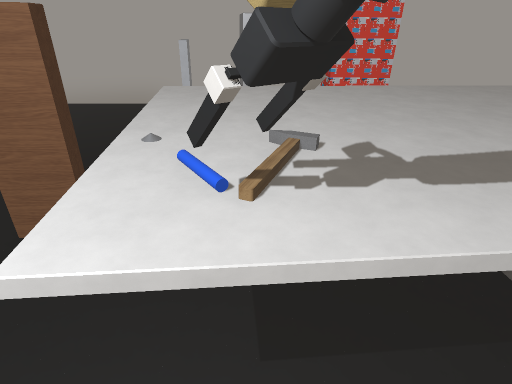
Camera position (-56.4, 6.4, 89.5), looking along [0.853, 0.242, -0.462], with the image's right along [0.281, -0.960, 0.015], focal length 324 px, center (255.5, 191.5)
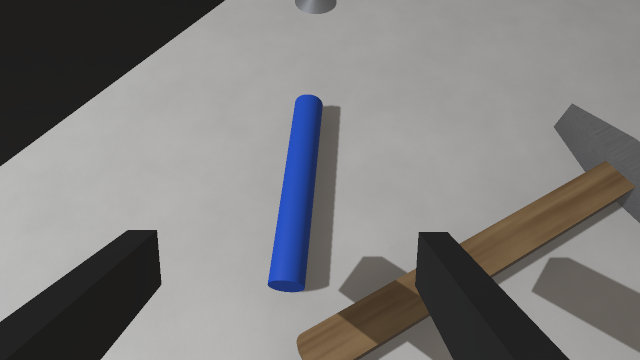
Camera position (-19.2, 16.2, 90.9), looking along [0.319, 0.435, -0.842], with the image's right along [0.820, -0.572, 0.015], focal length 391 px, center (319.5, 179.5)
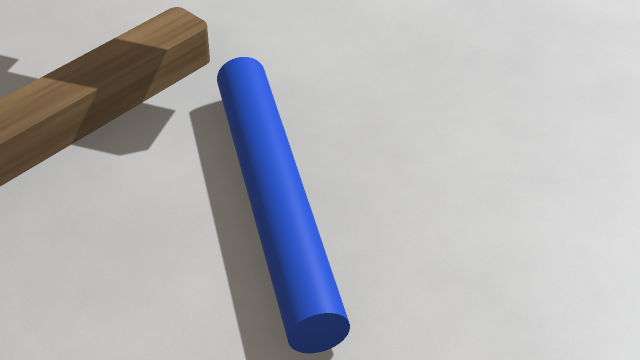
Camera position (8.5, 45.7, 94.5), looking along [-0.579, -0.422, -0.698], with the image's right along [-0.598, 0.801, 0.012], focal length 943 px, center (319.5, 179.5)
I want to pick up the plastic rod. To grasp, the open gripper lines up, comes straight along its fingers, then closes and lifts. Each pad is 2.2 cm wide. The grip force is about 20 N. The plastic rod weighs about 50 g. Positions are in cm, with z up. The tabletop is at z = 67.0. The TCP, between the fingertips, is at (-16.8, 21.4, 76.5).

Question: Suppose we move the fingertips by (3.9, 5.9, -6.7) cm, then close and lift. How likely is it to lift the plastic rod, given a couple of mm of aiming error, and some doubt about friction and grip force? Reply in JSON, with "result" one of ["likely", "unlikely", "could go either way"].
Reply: {"result": "unlikely"}

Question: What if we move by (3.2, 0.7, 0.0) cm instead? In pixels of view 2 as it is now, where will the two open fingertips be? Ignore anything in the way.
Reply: (225, 203) and (460, 204)

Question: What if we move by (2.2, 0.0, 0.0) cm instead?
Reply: (213, 226) and (456, 228)

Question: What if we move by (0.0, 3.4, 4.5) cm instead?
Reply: (74, 124) and (375, 126)

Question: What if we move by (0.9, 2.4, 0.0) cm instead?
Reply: (158, 201) and (393, 203)
